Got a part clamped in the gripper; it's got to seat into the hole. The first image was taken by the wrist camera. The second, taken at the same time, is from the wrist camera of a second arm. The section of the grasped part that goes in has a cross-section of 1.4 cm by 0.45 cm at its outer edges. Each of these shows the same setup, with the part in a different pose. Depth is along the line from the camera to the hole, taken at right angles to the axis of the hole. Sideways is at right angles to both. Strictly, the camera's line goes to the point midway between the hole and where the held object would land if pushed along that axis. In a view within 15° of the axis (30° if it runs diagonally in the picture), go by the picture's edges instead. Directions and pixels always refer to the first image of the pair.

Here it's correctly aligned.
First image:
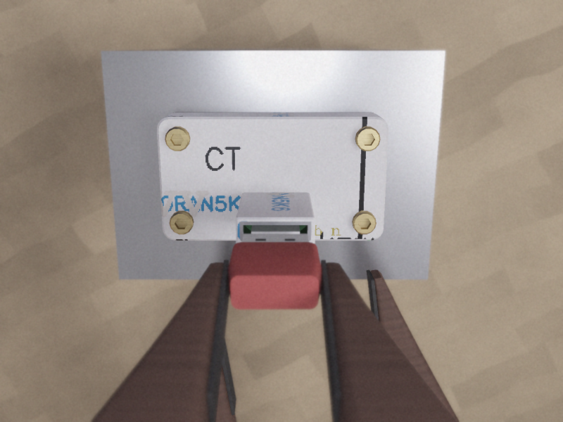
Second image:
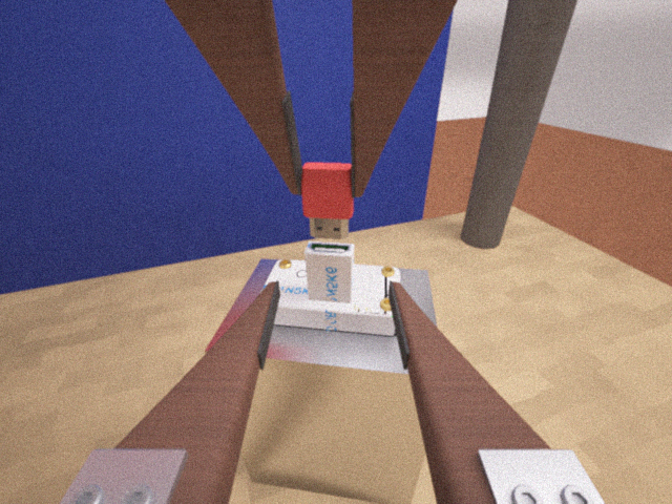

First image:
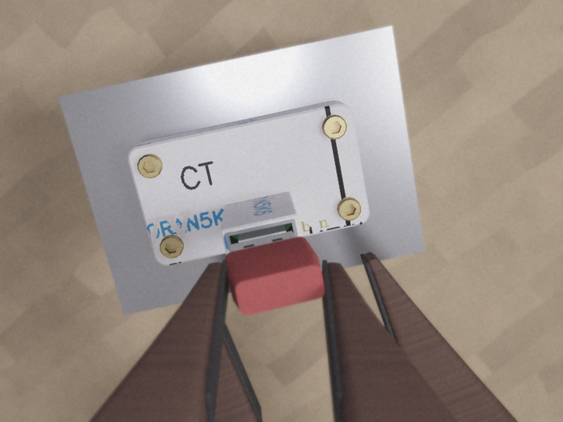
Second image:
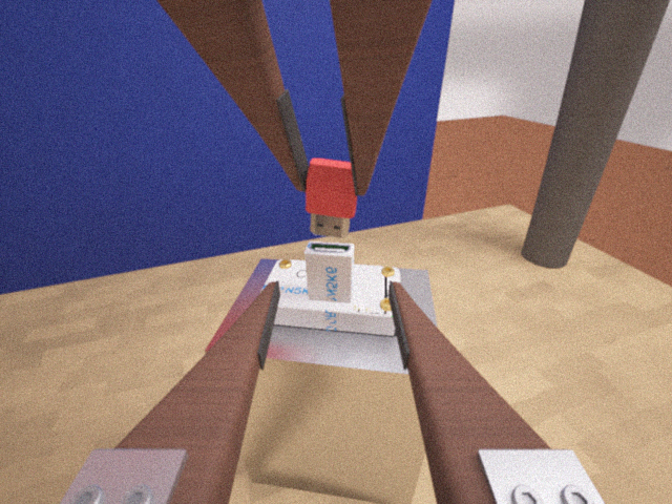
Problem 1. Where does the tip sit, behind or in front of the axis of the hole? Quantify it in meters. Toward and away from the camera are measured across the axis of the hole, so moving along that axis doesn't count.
0.000 m
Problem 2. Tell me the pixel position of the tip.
(262,247)
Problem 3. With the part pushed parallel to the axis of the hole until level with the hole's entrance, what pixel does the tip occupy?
(261,238)
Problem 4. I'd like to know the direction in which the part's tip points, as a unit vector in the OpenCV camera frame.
[-0.15, -0.22, 0.96]

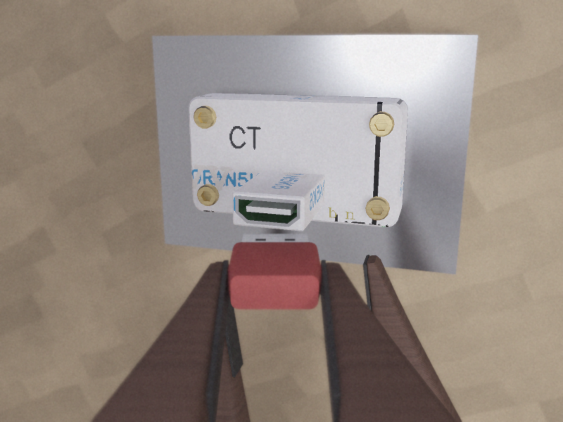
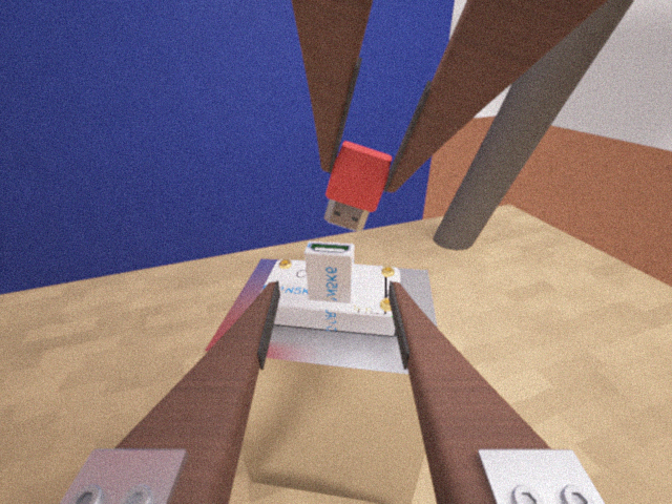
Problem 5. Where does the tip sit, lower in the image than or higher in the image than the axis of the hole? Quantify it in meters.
Lower, 0.003 m
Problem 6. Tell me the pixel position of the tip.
(275,243)
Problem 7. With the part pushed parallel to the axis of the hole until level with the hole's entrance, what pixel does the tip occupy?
(290,226)
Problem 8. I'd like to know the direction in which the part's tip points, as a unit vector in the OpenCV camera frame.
[0.00, -0.27, 0.96]

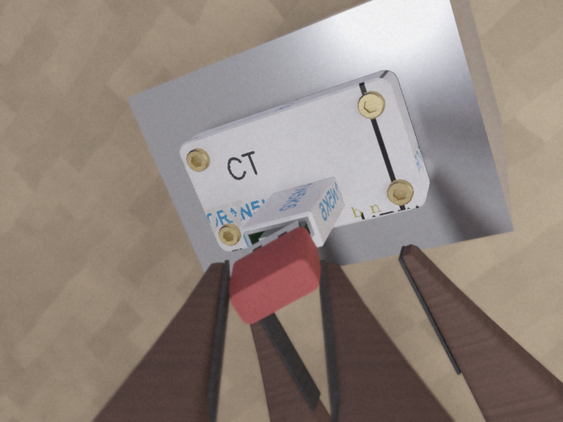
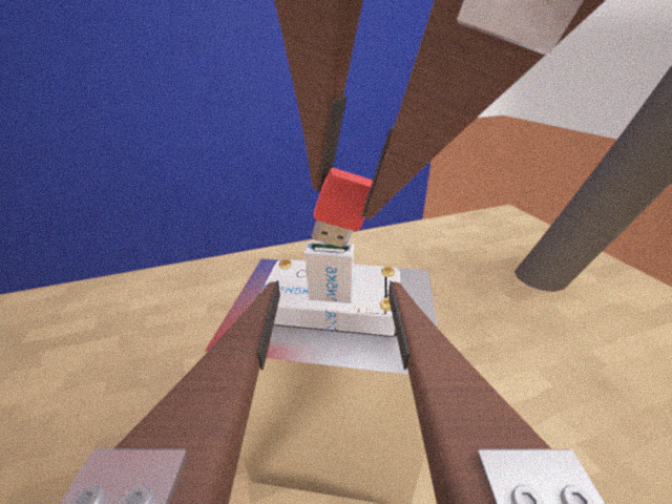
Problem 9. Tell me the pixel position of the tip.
(275,243)
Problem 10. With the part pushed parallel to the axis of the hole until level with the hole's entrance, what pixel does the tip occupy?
(279,237)
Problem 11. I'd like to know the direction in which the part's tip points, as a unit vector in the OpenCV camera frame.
[0.00, -0.27, 0.96]

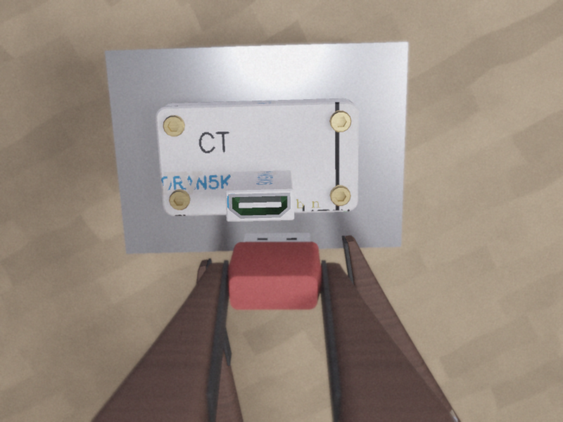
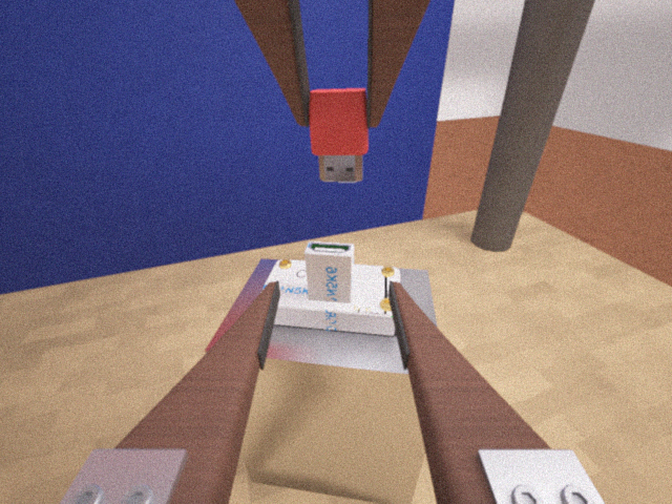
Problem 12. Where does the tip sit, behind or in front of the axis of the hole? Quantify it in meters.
0.000 m
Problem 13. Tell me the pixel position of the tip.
(277,242)
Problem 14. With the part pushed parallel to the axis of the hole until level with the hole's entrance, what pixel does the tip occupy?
(277,207)
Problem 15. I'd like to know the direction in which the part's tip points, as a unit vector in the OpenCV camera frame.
[0.03, -0.28, 0.96]
